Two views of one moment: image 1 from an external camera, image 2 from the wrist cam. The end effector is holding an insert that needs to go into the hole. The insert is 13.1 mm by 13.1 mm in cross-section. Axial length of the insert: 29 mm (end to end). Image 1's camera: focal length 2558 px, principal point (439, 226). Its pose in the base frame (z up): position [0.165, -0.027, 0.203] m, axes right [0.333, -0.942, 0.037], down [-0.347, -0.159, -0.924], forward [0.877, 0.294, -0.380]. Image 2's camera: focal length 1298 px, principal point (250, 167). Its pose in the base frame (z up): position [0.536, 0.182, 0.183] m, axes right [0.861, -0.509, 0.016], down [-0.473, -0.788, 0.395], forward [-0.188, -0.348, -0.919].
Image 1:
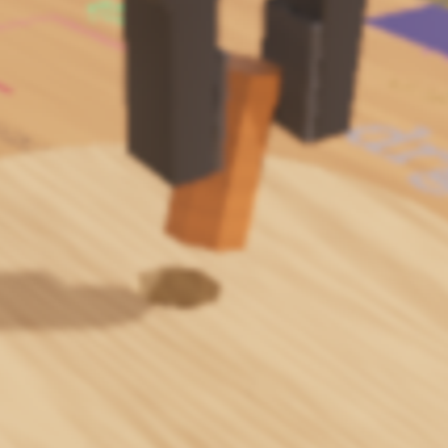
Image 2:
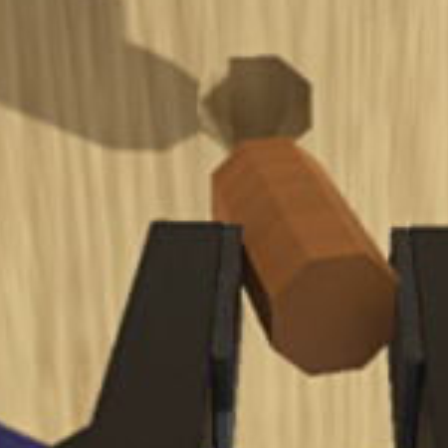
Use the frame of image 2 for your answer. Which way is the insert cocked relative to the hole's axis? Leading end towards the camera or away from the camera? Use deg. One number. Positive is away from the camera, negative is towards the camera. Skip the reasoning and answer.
5
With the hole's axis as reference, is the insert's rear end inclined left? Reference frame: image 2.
no
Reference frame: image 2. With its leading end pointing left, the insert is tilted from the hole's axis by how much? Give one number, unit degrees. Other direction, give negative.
12
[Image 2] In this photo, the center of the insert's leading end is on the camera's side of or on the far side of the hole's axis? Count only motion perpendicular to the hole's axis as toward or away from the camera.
far side
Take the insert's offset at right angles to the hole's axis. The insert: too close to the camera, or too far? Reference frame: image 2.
Too far
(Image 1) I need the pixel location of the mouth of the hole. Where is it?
(177, 287)
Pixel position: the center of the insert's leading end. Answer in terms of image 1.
(205, 238)
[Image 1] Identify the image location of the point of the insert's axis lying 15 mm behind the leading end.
(223, 148)
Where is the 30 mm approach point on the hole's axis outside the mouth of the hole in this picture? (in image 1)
(191, 120)
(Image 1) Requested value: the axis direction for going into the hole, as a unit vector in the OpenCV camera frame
[-0.12, 0.88, 0.46]
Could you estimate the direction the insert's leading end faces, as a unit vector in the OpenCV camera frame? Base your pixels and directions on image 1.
[-0.21, 0.94, 0.26]
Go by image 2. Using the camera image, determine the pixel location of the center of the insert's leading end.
(265, 190)
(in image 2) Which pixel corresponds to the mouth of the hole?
(255, 107)
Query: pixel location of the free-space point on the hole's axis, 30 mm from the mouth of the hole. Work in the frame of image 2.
(262, 243)
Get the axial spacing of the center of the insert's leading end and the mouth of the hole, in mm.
11
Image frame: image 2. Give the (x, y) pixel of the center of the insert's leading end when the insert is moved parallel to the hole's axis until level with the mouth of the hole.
(263, 143)
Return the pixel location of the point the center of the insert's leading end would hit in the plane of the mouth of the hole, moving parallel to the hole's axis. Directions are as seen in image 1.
(200, 299)
